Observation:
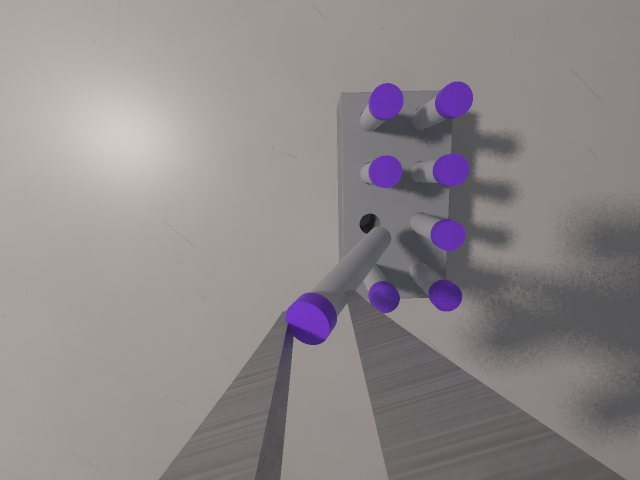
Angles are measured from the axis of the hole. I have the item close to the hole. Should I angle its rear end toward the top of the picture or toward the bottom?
Top
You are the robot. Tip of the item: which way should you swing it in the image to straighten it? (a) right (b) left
b
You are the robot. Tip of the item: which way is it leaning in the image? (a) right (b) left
a
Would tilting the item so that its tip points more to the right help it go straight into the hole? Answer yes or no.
no
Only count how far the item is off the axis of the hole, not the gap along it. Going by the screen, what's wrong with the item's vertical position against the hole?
It's low
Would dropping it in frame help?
No
